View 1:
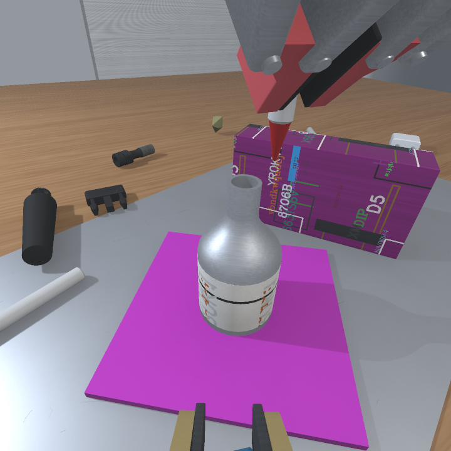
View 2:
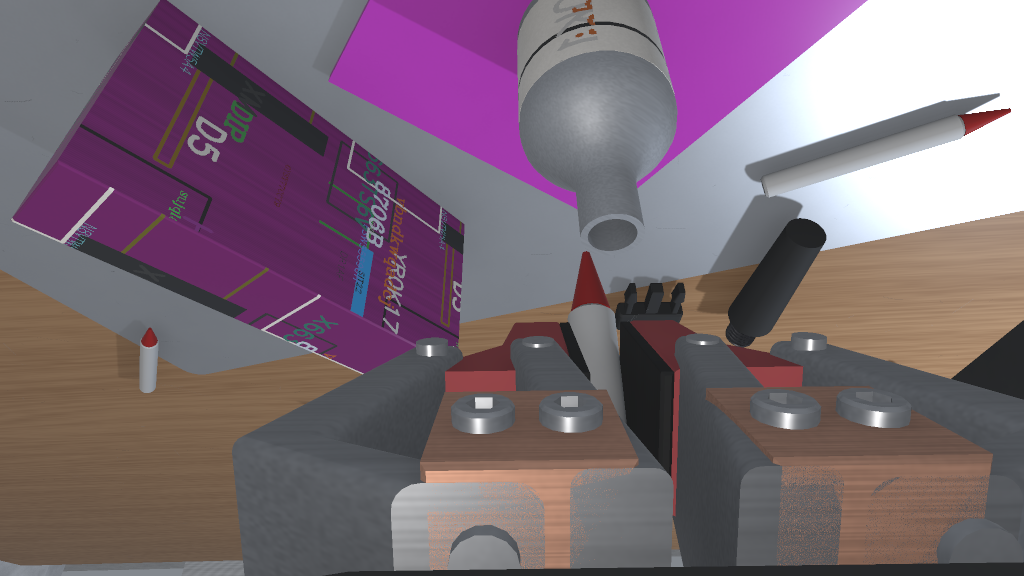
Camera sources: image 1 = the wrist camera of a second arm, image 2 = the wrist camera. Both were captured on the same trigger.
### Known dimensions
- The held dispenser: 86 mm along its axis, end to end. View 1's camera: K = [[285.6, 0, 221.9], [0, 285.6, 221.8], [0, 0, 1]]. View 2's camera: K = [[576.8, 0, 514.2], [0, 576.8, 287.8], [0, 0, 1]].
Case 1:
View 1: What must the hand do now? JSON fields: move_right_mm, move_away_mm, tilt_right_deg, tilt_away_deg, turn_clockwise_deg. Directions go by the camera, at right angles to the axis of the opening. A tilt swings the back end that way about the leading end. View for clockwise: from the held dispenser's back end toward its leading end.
{"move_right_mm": -11.5, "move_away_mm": 2.1, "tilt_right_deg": -1, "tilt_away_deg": -1, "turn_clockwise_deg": 0}
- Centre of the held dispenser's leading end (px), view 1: (274, 160)
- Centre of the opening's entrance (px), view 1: (244, 181)
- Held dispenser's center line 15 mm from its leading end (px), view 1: (279, 122)
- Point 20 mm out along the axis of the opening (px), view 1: (247, 137)
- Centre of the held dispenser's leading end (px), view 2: (586, 253)
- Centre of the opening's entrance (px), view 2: (612, 235)
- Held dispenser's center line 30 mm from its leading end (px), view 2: (596, 379)
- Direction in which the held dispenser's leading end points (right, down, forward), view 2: [0.01, -0.82, 0.57]
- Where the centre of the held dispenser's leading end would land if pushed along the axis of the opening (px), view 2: (581, 212)
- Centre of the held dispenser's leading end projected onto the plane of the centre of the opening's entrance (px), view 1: (270, 186)
